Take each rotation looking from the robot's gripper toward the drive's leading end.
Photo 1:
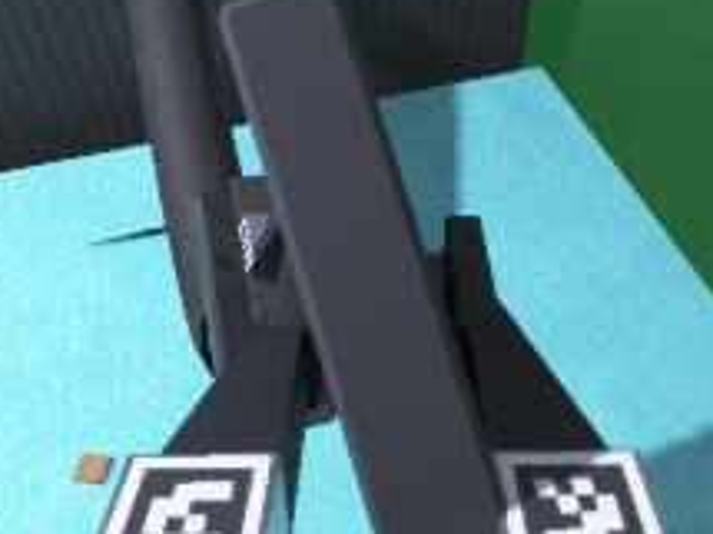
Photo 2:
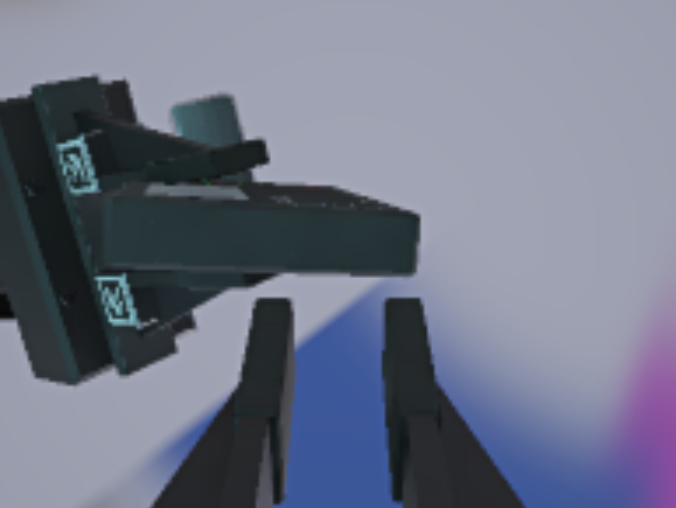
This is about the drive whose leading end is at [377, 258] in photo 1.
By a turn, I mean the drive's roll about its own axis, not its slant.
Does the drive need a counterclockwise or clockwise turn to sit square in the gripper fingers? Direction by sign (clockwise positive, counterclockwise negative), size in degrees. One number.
18
